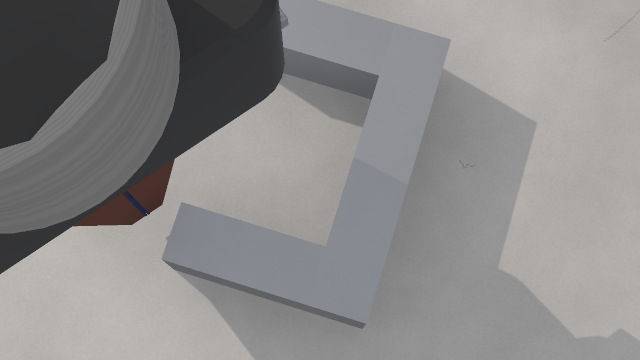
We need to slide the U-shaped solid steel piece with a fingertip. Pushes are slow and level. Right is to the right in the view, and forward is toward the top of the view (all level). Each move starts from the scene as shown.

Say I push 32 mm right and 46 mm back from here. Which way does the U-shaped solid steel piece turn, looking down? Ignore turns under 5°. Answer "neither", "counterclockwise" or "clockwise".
counterclockwise

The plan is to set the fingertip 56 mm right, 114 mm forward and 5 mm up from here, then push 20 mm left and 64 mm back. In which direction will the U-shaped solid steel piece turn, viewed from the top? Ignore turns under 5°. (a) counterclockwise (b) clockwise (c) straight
a

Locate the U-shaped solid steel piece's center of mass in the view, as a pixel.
(331, 162)

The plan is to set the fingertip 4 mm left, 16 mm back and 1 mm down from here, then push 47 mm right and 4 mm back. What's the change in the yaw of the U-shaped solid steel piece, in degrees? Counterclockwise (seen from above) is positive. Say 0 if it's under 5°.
23

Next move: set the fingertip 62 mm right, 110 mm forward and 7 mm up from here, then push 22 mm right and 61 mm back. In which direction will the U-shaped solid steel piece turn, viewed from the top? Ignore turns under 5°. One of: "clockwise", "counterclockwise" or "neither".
clockwise

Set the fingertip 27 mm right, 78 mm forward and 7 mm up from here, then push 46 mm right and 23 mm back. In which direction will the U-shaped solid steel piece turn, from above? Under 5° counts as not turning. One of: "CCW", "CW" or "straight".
CW

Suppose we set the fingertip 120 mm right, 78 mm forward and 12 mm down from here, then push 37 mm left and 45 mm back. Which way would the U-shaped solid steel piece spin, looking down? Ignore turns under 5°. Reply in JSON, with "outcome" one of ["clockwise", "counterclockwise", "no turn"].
{"outcome": "no turn"}

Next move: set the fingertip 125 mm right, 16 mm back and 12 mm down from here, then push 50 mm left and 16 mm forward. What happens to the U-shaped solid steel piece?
It slides, and turns clockwise by about 25° (seen from above).

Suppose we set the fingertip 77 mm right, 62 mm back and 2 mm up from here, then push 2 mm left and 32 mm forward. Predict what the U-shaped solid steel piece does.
It slides along with almost no turn.

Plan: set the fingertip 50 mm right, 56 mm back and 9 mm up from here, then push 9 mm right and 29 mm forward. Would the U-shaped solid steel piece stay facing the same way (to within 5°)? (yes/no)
yes

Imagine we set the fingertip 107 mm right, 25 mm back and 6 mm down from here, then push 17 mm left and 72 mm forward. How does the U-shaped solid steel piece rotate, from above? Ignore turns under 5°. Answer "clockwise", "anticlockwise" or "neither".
anticlockwise

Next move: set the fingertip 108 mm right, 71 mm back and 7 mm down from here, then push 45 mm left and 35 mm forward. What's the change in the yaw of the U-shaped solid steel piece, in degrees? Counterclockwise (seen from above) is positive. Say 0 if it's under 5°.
-15
